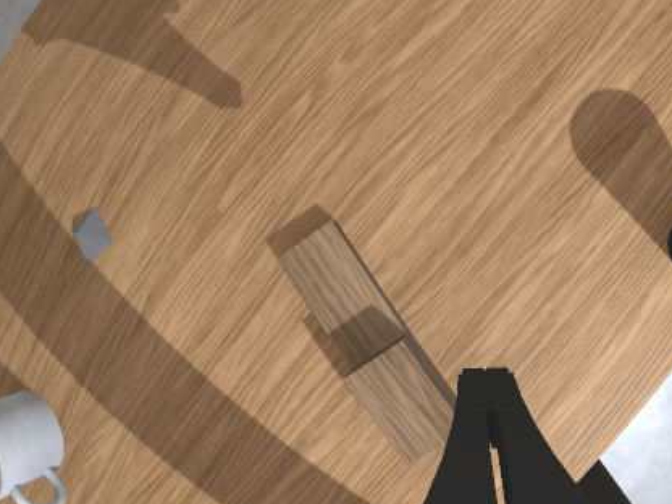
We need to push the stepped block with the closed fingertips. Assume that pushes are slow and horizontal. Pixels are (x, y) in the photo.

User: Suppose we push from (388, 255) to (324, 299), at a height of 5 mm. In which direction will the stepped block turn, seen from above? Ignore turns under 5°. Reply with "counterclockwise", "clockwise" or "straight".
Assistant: counterclockwise

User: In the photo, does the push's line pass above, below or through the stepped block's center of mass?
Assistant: Above it
